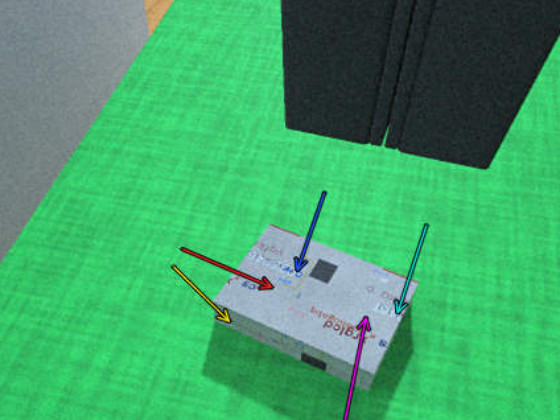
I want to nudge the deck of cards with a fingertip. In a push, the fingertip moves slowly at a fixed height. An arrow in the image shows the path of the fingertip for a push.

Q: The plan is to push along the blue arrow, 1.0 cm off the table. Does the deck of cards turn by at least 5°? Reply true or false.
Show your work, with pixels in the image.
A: The push goes from [324, 192] to [297, 270].
In the image, it goes mostly down.
The center of mass is at [315, 301].
The push's line passes left of the center of mass.
Pushing down, left of the center of mass, turns it counterclockwise.
Answer: true
